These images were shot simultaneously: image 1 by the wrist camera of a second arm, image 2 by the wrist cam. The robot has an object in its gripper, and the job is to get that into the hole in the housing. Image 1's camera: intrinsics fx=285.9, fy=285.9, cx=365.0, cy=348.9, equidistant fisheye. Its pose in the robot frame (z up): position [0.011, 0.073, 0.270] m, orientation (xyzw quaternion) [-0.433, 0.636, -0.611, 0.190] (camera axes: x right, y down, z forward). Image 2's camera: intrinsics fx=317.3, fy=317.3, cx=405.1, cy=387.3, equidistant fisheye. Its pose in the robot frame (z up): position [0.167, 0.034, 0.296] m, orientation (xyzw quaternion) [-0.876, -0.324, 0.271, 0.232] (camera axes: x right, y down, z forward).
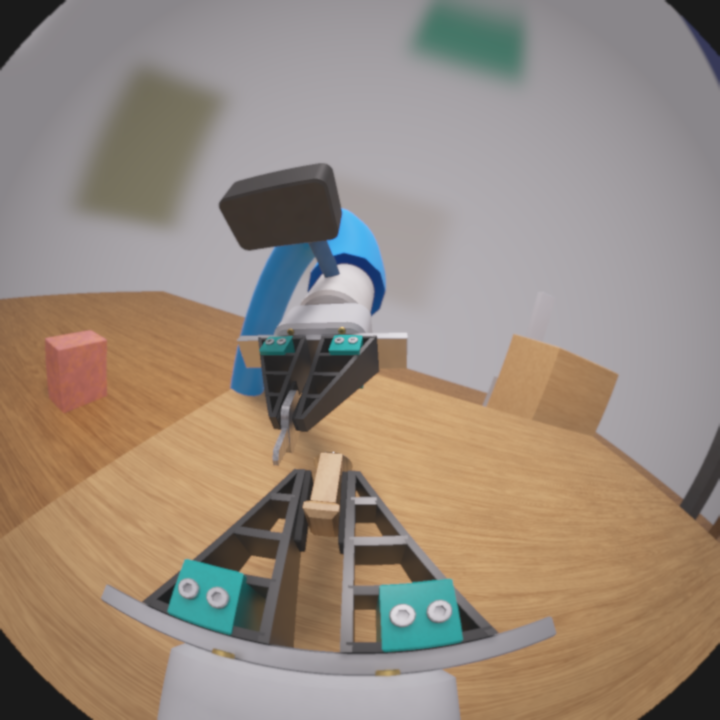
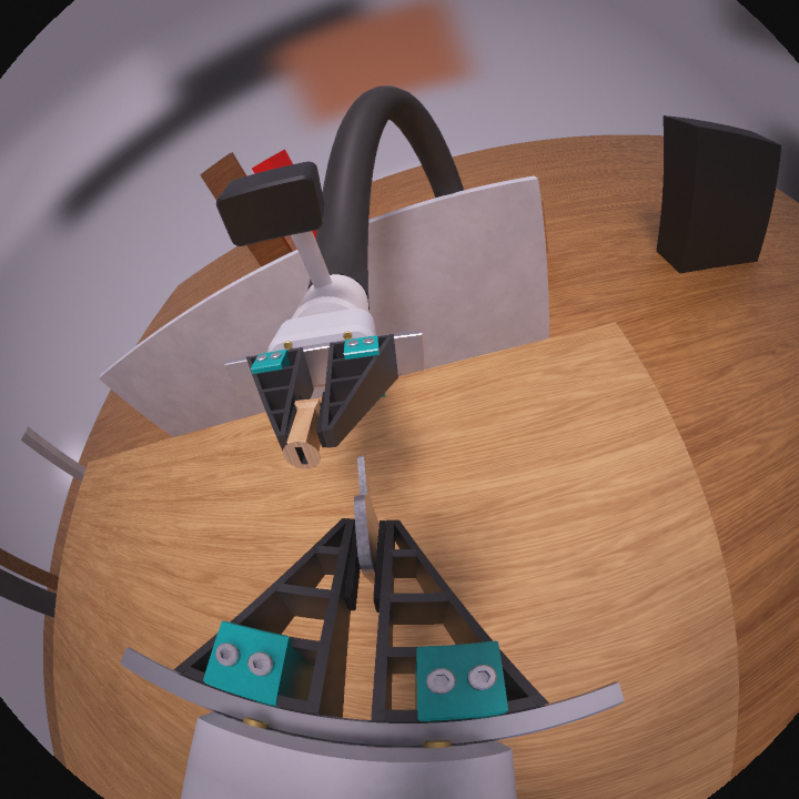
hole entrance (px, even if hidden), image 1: (333, 465)
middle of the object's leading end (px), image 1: (275, 463)
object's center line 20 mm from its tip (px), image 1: (285, 435)
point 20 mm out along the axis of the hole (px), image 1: (339, 429)
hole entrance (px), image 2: (301, 455)
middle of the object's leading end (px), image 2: (362, 457)
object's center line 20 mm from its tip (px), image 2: (366, 505)
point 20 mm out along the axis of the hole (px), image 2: (291, 497)
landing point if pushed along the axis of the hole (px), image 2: (362, 456)
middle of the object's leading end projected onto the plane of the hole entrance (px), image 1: (275, 463)
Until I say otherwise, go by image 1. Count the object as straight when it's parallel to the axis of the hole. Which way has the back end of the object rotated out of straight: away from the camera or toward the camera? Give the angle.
Away from the camera, 11°
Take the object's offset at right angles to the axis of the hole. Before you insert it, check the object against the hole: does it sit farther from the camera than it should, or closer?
Farther
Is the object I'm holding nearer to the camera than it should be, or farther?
It's farther than it should be.
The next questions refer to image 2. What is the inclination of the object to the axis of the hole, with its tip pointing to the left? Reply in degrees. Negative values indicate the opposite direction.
7
